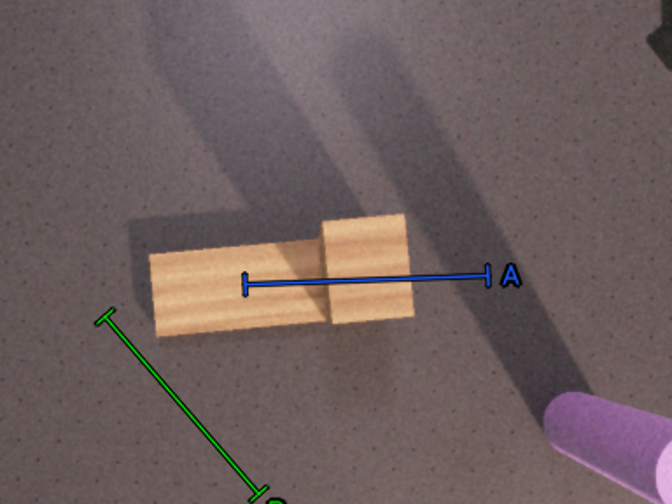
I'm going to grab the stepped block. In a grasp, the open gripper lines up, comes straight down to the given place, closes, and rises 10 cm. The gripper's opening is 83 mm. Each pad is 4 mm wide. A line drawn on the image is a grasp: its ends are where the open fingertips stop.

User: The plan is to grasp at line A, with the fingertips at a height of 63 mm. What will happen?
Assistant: It's held firmly, and lifts cleanly.
